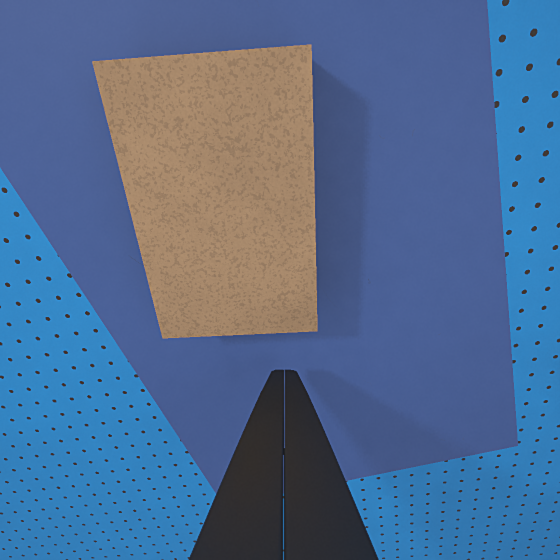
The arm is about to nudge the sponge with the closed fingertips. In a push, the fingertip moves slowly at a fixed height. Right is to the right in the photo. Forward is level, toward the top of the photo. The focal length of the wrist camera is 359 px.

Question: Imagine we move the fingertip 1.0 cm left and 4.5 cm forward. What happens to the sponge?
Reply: It slides along with almost no turn.
